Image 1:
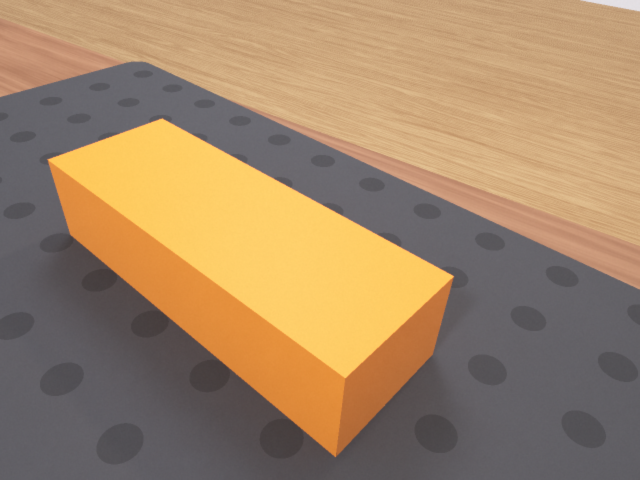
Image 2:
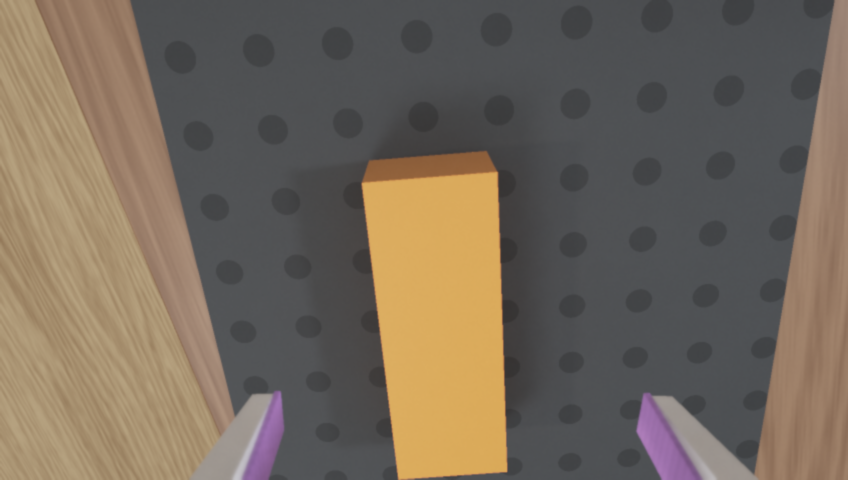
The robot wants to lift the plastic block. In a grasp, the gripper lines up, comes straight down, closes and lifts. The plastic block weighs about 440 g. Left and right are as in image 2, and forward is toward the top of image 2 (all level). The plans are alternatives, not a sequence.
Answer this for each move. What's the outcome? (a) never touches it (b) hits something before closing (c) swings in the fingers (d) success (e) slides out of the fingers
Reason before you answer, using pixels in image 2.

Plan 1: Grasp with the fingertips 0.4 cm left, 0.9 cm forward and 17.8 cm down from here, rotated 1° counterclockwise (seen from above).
Open fingertips: (353, 161) and (502, 159)
Their height above the table: 2.6 cm
Way in: clear.
The fingers overlap it by 1.8 cm from their tips.
They meet a corner or a slope.
That's too steep for friction to hold.
Answer: e

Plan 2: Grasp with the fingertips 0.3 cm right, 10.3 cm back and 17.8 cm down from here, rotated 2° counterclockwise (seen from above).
Open fingertips: (375, 356) and (505, 354)
Their height above the table: 2.7 cm
Way in: clear.
The fingers overlap it by 1.7 cm from their tips.
Width at the pads: 6.3 cm
Once gripped, the pads press on it head-on.
Weight: about 440 g
Center of mass: (440, 321), 1.9 cm horizontally from the middle of where it's gripped
The pads can hold that.
Answer: d

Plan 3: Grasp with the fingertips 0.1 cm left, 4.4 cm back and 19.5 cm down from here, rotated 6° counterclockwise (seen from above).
Open fingertips: (366, 253) and (498, 242)
Their height above the table: 0.9 cm
Way in: clear.
The fingers overlap it by 3.5 cm from their tips.
Width at the pads: 6.2 cm
Once gripped, the pads press on it head-on.
Weight: about 440 g
Center of mass: (440, 321), 3.9 cm horizontally from the middle of where it's gripped
The pads can hold that.
Answer: d
